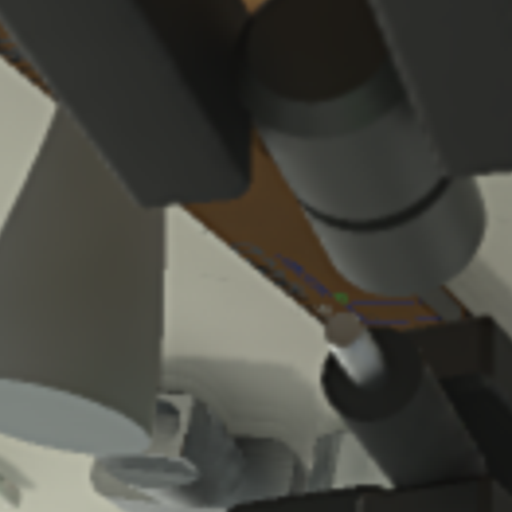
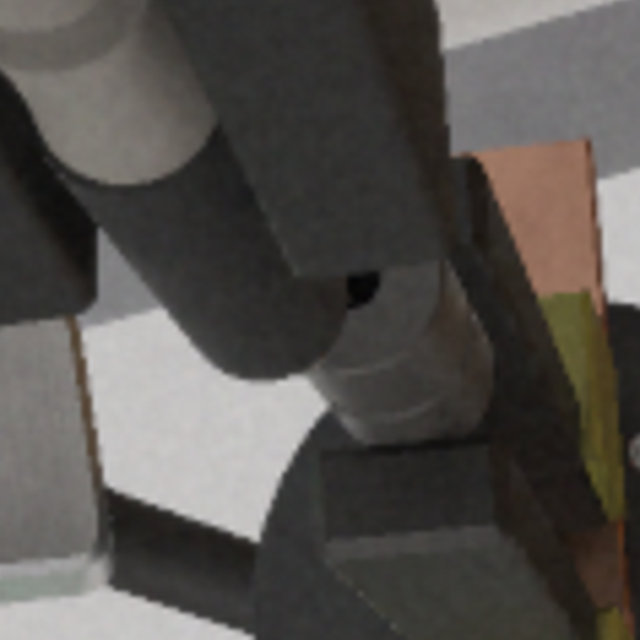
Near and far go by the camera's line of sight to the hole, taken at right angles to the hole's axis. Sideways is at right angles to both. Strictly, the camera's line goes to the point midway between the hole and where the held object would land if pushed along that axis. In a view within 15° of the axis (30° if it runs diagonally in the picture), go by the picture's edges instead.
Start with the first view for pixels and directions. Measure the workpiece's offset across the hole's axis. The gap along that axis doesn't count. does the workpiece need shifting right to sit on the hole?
yes
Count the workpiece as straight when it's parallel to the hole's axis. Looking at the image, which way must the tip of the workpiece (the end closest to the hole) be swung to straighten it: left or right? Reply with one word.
right
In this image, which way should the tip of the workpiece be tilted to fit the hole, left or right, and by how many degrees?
Right, 2 degrees
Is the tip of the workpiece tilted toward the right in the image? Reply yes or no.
no
